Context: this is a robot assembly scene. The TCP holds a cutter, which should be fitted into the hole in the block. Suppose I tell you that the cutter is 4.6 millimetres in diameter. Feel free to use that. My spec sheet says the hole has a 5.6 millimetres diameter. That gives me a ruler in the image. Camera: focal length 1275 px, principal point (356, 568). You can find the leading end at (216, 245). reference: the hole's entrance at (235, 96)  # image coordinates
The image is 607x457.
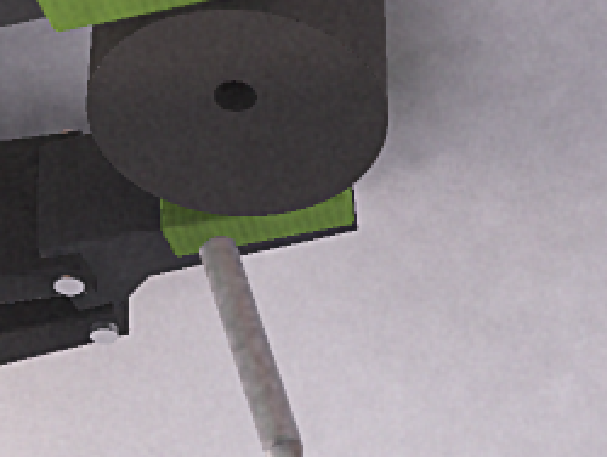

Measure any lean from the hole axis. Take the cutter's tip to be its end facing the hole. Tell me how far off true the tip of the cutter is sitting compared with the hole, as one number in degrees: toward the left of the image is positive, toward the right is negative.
17°
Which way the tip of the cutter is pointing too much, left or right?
It points too much to the left.
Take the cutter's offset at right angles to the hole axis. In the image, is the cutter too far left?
Yes
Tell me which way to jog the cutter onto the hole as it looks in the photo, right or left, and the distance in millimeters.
Right, 1.9 millimeters
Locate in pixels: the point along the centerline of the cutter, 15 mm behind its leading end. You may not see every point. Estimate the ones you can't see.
(250, 347)
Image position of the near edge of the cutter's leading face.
(216, 236)
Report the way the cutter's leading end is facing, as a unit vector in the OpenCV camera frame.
[-0.30, -0.89, 0.33]
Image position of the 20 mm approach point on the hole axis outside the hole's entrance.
(232, 226)
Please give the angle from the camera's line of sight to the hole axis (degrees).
49
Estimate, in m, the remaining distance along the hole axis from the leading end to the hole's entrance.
0.0225 m
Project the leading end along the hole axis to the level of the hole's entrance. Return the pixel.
(220, 99)
